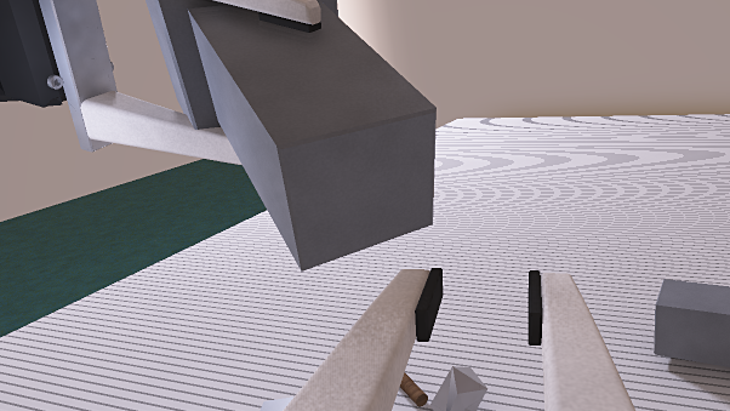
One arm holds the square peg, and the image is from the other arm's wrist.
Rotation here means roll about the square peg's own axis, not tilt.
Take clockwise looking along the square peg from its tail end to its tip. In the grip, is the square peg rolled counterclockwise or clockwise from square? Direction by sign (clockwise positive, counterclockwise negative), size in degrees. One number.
7
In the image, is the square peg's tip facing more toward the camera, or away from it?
toward
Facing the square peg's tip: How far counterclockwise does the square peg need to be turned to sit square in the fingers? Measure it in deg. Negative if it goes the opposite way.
-7
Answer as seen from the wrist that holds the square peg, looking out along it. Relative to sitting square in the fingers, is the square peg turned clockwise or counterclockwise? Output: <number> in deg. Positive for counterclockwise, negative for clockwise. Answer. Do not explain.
-7
